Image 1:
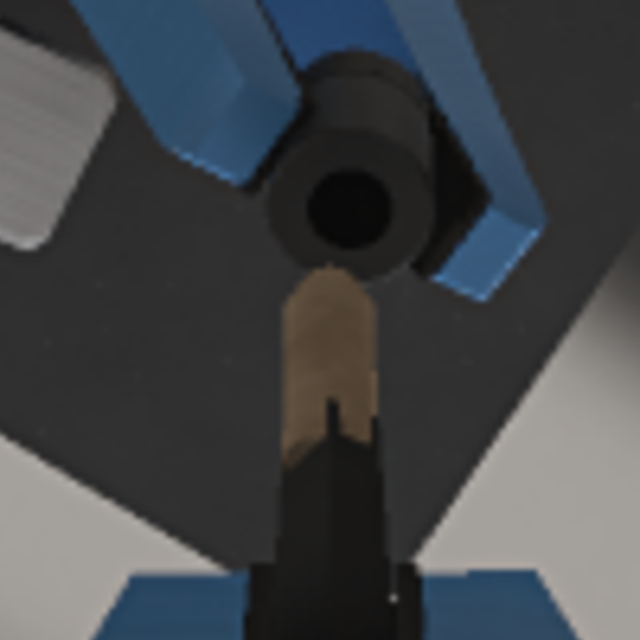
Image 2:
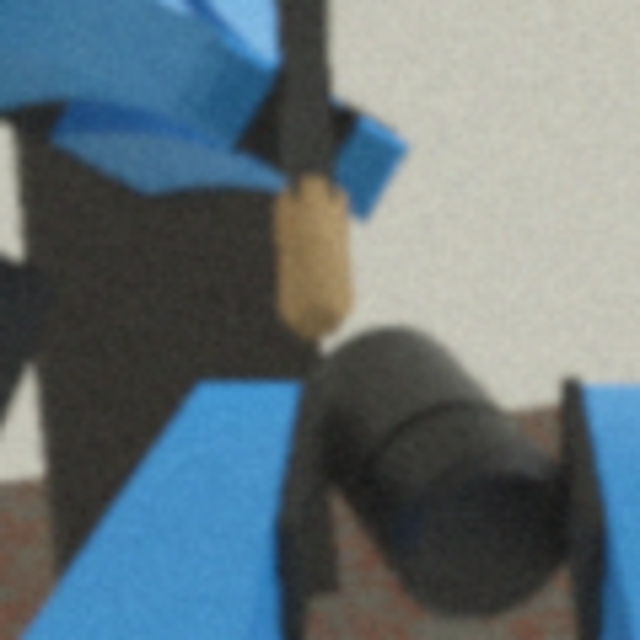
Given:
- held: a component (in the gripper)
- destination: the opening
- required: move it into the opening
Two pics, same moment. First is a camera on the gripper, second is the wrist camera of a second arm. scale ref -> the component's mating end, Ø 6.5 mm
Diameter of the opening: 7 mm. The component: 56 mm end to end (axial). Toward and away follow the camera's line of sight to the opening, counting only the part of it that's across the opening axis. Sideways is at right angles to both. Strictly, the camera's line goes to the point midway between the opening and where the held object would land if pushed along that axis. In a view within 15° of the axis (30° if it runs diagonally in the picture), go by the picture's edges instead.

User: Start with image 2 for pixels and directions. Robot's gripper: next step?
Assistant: Tilt the component's back end 21° left and 7° farther from the camera, pivoting on its tip. Shift the component 1.4 mm farther from the camera. Then slide it straight in.
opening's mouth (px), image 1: [350, 209]
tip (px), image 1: [329, 285]
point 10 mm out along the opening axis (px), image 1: [348, 255]
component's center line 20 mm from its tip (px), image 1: [330, 496]
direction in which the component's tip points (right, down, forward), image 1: [0.02, -0.72, 0.69]
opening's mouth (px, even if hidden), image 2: [380, 402]
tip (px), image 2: [318, 323]
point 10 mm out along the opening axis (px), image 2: [343, 354]
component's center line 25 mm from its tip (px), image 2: [309, 159]
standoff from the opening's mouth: 14.6 mm
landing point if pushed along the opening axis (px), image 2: [371, 390]
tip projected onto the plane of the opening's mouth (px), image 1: [334, 215]
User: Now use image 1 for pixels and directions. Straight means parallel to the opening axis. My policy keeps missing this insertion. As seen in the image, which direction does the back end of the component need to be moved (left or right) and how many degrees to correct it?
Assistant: Left, 3 degrees
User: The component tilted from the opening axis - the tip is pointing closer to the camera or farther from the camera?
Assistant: closer
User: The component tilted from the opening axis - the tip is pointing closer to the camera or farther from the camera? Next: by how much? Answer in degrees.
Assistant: 22° closer
